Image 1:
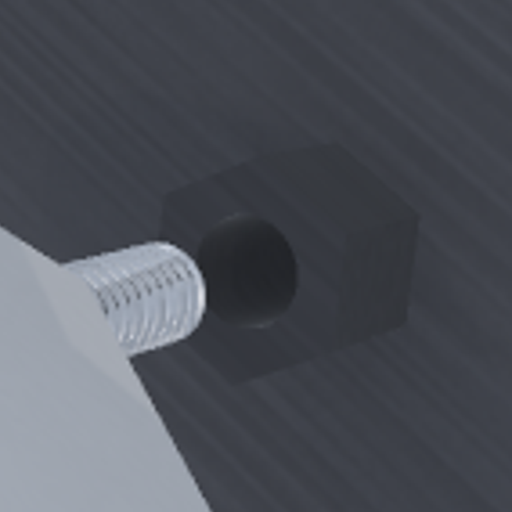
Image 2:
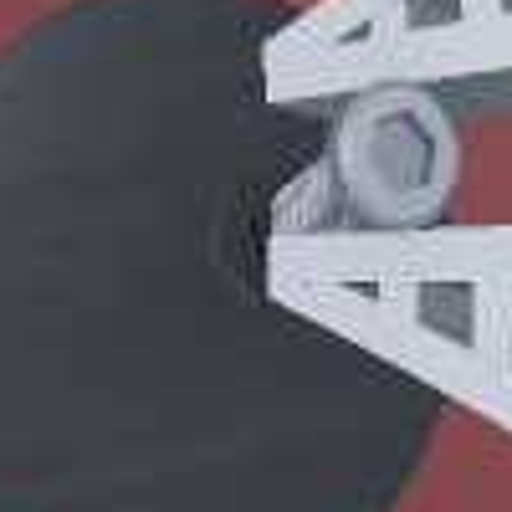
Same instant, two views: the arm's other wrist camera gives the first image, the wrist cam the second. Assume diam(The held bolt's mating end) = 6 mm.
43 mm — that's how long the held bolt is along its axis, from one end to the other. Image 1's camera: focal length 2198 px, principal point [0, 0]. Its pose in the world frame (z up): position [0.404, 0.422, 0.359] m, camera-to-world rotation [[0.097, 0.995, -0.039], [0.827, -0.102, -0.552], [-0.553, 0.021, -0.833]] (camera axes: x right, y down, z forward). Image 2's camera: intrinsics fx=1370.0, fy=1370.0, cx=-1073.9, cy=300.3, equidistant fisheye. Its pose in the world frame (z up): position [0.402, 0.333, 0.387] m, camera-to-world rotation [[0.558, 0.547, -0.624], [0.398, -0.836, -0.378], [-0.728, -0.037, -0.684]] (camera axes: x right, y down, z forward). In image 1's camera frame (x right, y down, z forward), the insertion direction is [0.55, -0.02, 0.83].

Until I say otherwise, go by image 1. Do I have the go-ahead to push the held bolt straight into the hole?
Yes. It's lined up and straight, so slide it straight in.
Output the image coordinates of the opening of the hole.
[245, 271]
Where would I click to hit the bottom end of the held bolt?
[163, 292]
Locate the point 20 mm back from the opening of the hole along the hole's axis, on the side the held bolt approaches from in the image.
[77, 317]
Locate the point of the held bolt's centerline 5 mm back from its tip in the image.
[119, 304]
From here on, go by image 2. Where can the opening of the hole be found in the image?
[280, 231]
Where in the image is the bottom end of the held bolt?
[297, 218]
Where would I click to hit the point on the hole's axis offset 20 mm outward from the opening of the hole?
[315, 210]
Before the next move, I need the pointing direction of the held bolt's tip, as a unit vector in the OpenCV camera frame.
[0.73, 0.04, 0.68]
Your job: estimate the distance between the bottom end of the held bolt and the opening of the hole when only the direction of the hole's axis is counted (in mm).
10.7
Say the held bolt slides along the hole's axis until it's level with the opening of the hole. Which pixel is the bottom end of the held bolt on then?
[280, 229]
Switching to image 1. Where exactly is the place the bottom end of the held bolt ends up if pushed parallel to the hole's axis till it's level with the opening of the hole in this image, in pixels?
[247, 269]
